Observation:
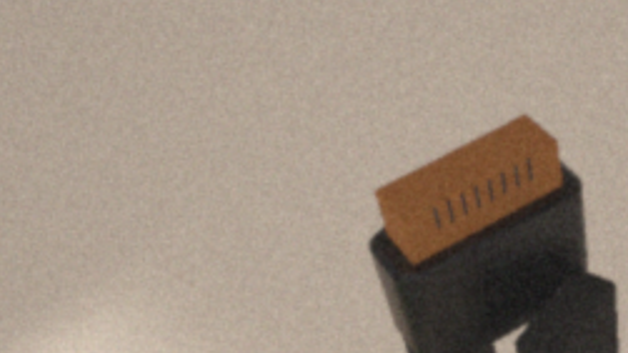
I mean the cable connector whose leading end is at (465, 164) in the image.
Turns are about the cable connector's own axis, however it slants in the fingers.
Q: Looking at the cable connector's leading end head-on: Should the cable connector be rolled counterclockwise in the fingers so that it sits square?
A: Yes

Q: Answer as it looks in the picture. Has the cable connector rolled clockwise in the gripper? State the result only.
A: Yes

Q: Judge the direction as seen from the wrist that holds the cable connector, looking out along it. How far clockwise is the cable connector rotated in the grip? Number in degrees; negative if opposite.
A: -23

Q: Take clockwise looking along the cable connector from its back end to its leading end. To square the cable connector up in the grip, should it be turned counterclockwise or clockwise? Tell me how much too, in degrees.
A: 23° clockwise
